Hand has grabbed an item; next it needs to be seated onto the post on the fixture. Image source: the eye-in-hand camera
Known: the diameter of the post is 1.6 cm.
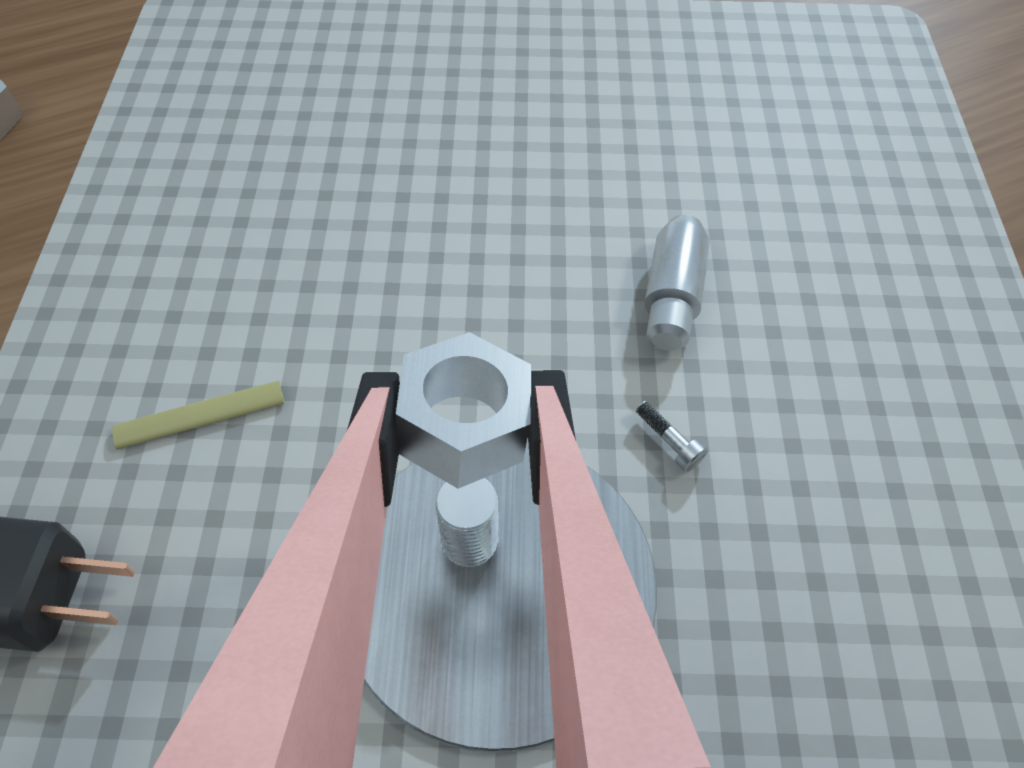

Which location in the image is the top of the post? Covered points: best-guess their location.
(466, 500)
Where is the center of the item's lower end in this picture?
(462, 428)
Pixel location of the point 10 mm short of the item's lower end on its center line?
(464, 399)
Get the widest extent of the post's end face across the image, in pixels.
59 px
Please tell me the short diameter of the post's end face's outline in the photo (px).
53 px
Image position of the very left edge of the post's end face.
(437, 502)
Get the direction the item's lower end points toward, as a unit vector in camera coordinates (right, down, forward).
[-0.10, 0.62, 0.78]
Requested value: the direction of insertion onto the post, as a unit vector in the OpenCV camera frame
[-0.01, 0.53, 0.85]
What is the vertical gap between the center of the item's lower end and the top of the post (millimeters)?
39 mm
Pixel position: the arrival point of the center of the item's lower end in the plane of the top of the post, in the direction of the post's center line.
(467, 505)
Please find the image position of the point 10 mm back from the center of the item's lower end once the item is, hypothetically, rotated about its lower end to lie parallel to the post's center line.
(460, 404)
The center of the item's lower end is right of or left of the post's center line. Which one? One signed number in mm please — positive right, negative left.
0
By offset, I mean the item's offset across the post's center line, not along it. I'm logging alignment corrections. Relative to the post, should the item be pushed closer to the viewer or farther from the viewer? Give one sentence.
It should be pushed farther from the viewer.
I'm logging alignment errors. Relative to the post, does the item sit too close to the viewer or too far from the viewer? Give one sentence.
It sits too close to the viewer.
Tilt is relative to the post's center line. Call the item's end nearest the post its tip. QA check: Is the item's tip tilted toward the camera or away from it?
The tip is tilted 6° toward the camera.
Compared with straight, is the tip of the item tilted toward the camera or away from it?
The tip is tilted 6° toward the camera.
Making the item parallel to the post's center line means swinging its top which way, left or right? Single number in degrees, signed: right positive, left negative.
-5
